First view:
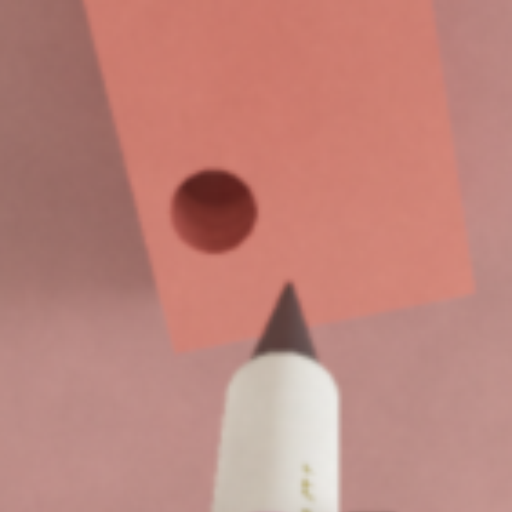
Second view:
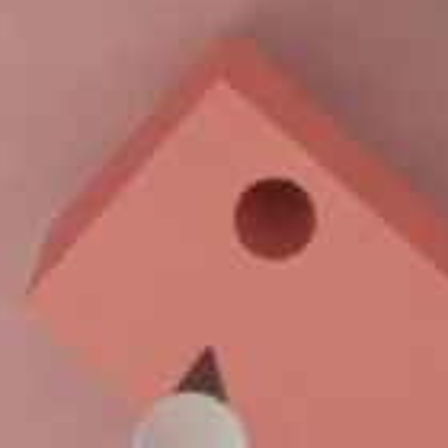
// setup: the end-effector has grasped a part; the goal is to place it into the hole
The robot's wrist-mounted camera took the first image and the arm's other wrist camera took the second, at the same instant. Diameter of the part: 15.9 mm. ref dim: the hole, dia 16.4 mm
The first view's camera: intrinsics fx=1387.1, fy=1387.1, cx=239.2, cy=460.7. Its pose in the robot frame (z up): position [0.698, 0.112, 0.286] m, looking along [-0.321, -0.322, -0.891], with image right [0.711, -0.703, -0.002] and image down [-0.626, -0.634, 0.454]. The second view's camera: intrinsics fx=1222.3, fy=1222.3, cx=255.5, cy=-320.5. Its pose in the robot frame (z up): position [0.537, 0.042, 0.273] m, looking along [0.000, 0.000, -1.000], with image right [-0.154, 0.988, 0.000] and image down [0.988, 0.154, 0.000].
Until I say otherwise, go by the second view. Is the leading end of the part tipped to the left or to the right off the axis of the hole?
right

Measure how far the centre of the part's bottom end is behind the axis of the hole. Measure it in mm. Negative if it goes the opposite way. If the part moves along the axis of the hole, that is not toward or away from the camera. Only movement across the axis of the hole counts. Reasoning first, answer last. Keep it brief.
The second view: leading end at (208, 350), hole at (275, 219)
The first view: leading end at (289, 285), hole at (213, 212)
Let g be the gap along the axis, d the offset away from the second view's camera, and s the offset to the right in the second view
s ≈ -11.5 mm
In the second view it looks 19.8 mm out along the axis: 0.4 g + 0.91 d + 0.05 s = 19.8
In the first view it looks 11.0 mm out along the axis: 0.29 g - 0.8 d - 0.53 s = 11.0
Solving: g = 35.6 mm, d = 6.8 mm
Final answer: 6.8

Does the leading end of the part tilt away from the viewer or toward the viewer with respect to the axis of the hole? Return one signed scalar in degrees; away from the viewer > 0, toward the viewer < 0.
8
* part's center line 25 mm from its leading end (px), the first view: (284, 362)
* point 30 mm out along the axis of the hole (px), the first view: (210, 264)
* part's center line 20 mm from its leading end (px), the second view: (199, 403)
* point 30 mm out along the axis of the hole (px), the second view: (277, 296)
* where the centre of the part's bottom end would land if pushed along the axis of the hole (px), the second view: (215, 252)
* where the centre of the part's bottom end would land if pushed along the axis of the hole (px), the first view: (283, 220)

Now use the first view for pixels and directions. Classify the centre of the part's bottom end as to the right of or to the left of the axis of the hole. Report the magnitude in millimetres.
13.1 mm right

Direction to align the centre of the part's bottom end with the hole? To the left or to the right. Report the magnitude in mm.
13.1 mm left
